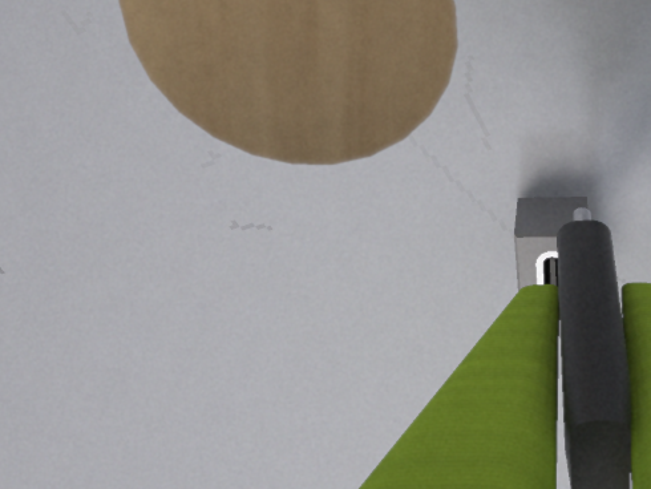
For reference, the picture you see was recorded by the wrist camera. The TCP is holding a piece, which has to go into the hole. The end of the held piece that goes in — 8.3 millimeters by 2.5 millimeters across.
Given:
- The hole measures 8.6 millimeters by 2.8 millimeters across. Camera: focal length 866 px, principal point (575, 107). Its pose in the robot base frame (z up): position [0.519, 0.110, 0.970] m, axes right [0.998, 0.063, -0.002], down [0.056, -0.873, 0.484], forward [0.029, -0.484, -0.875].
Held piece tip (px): (582, 231)
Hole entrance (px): (552, 279)
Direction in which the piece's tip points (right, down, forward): [-0.04, -0.48, 0.87]
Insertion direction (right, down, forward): [0.00, -0.48, 0.87]
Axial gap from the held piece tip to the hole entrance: 1.4 mm
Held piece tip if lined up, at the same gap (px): (552, 286)
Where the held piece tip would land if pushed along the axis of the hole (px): (582, 224)
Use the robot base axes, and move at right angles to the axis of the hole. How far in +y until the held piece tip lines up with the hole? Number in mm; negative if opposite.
-10.1
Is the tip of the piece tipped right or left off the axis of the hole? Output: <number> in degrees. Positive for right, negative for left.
-2
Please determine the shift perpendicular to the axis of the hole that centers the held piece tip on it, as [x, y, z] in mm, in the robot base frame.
[-3.6, -10.1, 0.0]
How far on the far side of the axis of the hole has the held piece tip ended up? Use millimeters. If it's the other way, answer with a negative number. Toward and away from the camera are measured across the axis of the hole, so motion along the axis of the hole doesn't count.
-10.0
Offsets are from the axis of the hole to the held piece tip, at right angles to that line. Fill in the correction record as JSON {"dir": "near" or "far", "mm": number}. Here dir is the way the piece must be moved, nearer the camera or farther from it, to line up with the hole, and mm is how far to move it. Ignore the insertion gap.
{"dir": "far", "mm": 10.0}
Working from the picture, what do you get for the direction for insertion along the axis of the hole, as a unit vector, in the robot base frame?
[0.00, 0.00, -1.00]
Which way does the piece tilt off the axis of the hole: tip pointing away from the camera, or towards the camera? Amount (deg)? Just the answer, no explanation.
0°
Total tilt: 2°
